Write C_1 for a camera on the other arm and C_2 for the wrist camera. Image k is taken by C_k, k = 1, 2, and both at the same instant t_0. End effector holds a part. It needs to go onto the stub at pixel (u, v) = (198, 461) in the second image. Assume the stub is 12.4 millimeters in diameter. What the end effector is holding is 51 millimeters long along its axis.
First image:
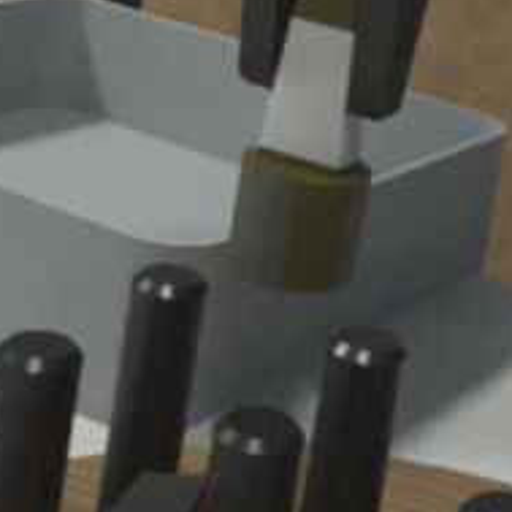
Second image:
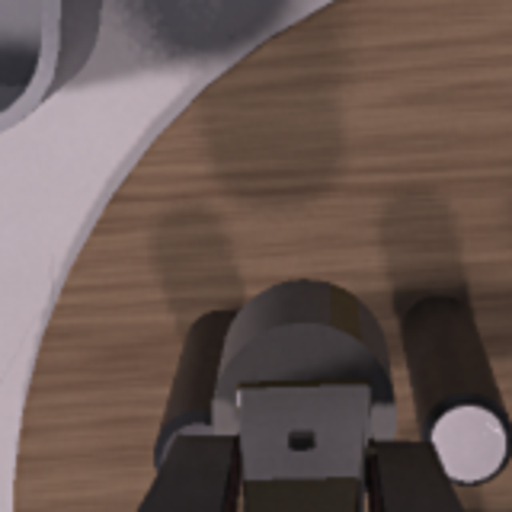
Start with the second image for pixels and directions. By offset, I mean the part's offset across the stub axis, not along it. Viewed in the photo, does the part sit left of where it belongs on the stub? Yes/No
No
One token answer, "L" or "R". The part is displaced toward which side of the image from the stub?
R
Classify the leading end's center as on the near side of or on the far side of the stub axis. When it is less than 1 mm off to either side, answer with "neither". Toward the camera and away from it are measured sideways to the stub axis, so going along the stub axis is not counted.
near side
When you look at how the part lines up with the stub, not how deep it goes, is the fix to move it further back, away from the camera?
Yes
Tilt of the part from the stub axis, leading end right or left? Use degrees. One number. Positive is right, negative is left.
0.0
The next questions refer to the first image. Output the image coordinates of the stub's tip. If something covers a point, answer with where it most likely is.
[171, 275]
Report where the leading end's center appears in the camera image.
[290, 267]
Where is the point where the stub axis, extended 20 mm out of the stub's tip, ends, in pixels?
[190, 155]
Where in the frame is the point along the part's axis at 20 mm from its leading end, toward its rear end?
[309, 151]
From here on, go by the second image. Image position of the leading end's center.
[305, 361]
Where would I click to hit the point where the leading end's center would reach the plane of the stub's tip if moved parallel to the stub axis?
[305, 356]
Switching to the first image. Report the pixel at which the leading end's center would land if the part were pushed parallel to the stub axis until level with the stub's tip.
[288, 278]
